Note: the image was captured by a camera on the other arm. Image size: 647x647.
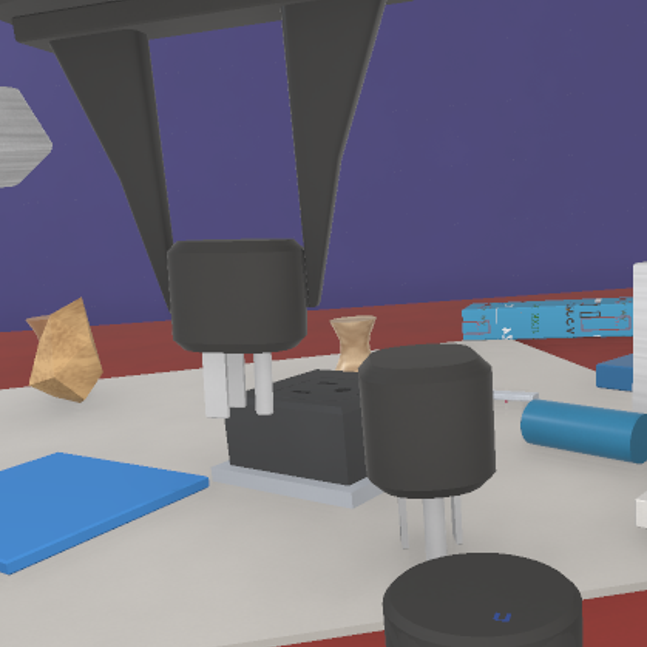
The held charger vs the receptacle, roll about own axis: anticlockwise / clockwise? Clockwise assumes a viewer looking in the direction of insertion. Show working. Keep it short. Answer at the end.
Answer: Across its leading end, its midline runs from [216, 412] to [273, 414]
Matched to the receptacle, that would run from [223, 409] to [266, 417]
So it's rolled about 25° anticlockwise
Answer: anticlockwise

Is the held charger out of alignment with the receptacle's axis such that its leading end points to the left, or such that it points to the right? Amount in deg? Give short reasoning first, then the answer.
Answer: Leading end at [244, 413]
30 mm back along its center line: [238, 302]
If it were straight, that would be at [231, 303]
The difference has a component of 7.2 px to the right
At about 3.81 px/mm, that's 7.2 / 3.81 = 1.9 mm
Its top leans asin(1.9 / 30) = 4° that way, so its leading end points to the left
Answer: left, 4 deg

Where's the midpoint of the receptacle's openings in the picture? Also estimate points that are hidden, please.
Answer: [327, 388]

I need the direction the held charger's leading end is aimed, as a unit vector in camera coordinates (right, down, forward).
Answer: [0.02, 0.97, 0.24]

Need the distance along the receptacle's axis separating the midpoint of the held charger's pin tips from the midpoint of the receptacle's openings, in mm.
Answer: 0.6 mm

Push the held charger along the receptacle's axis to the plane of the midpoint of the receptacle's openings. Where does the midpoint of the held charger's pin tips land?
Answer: [244, 415]
